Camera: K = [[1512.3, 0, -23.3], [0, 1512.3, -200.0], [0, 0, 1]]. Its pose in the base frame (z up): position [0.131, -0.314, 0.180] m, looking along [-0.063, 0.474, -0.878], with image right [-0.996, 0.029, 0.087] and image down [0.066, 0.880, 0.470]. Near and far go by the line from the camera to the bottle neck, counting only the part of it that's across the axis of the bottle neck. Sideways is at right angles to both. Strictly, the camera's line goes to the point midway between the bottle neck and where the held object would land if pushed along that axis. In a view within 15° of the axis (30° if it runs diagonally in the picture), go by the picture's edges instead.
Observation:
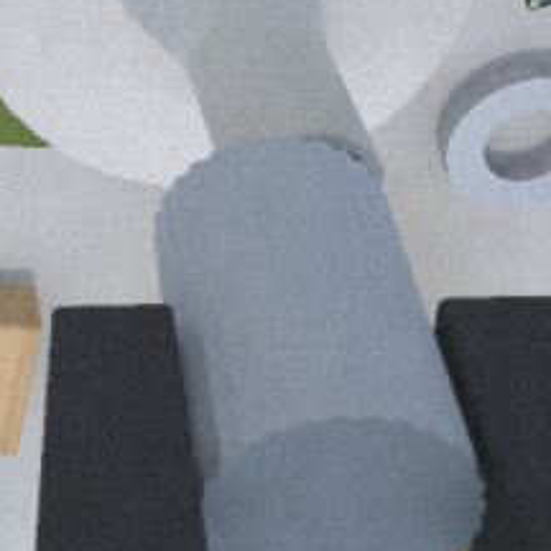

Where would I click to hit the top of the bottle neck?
(310,194)
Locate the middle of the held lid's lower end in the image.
(271,227)
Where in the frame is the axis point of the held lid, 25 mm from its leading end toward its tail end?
(337,506)
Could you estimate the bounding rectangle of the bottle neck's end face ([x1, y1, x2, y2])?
[234, 134, 386, 252]
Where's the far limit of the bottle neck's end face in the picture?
(329,246)
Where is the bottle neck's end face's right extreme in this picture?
(384,169)
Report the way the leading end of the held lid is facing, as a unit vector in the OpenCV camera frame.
[0.00, -0.47, 0.88]
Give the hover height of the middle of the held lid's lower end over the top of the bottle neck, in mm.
3.2 mm
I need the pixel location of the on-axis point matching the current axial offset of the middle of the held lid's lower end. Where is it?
(321,223)
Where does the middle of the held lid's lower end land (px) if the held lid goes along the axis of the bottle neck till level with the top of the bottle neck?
(260,199)
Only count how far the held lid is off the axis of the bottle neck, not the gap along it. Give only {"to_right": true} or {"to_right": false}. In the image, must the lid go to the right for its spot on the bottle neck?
{"to_right": true}
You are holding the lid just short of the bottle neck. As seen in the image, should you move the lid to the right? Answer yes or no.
Yes
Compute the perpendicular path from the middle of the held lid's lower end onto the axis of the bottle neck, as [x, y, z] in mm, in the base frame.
[-4.1, 0.0, 0.0]
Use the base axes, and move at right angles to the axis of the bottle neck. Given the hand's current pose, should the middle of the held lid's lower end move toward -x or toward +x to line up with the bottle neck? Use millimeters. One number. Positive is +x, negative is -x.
-4.1
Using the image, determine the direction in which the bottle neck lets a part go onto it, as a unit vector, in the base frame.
[0.00, 0.00, -1.00]
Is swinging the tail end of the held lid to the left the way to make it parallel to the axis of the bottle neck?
no
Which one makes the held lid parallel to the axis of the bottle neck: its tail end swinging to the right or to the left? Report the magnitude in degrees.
right, 5°
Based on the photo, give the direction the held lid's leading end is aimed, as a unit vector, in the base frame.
[-0.09, 0.01, -1.00]
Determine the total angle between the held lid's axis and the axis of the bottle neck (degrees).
5°
